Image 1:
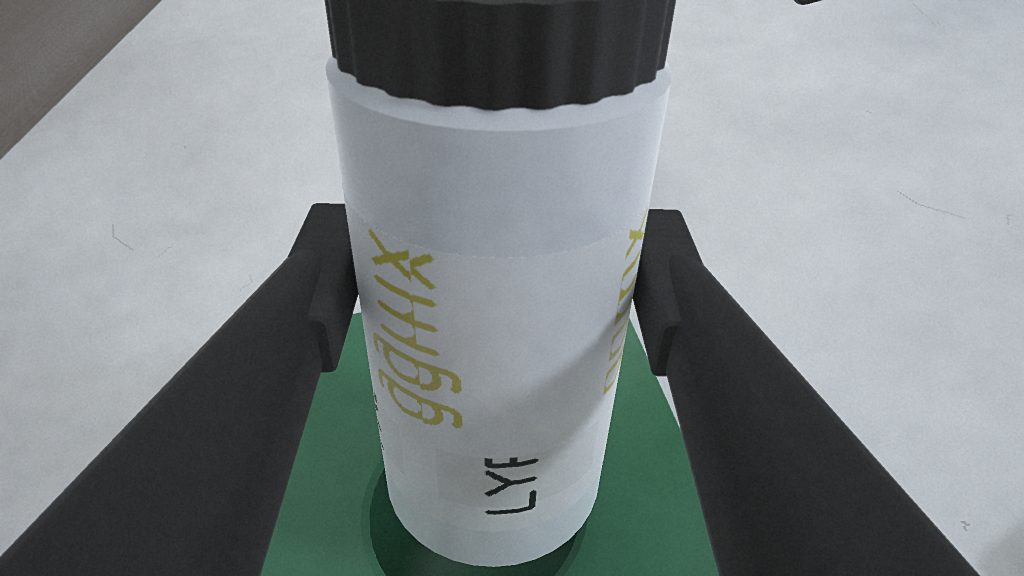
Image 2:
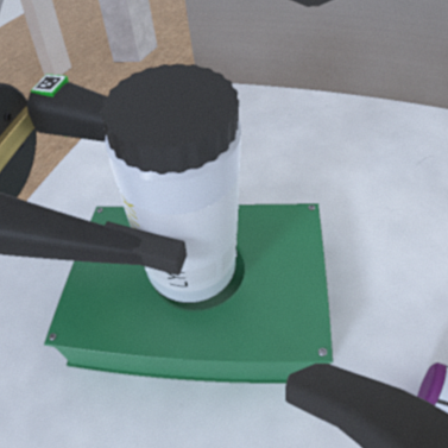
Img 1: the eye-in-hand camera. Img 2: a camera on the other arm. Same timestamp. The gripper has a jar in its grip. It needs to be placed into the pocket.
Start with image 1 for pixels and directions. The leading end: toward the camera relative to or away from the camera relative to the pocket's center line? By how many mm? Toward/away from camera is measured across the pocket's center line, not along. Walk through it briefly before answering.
Image 1: leading end at (493, 471), pocket at (474, 500)
Image 2: leading end at (190, 262), pocket at (199, 269)
Let g be the gap along the axis, d the offset away from image 1's camera, and s the offset to the right in image 1
s ≈ 6.5 mm
In image 1 it looks 5.3 mm out along the axis: 0.45 g + 0.89 d - 0.04 s = 5.3
In image 2 it looks 5.3 mm out along the axis: 0.61 g - 0.24 d - 0.76 s = 5.3
Solving: g = 16.1 mm, d = -1.9 mm
Final answer: Toward, 1.9 mm
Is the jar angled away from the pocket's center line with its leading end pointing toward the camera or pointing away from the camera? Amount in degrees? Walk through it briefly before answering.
If it were straight, the jar would be seen about 29° from end-on
It's seen about 36° from end-on
Its rear end leans 36 - 29 = 7° away from the camera, so its leading end points toward the camera
Final answer: Toward, 7°
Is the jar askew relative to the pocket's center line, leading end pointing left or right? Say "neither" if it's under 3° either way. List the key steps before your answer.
Leading end at (493, 471)
50 mm back along its center line: (495, 316)
If it were straight, that would be at (467, 343)
The difference has a component of 34.4 px right
At about 5.11 px/mm, that's 34.4 / 5.11 = 6.7 mm
Its rear end leans asin(6.7 / 50) = 8° that way, so its leading end points left
Final answer: Left
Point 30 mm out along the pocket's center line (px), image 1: (458, 441)
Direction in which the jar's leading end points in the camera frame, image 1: [-0.02, 0.80, 0.60]
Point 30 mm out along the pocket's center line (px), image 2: (190, 238)
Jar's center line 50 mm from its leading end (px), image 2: (183, 210)
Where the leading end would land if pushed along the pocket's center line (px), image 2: (195, 278)
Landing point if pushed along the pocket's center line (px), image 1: (499, 500)
